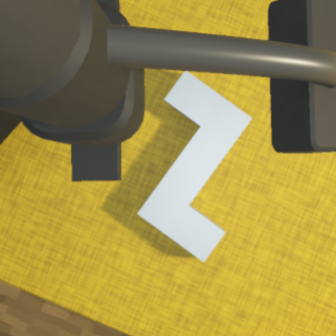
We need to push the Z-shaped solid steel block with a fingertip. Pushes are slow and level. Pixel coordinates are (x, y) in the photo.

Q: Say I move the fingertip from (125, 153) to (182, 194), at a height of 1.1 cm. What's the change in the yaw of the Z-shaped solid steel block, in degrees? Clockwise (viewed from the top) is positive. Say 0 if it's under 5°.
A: -22
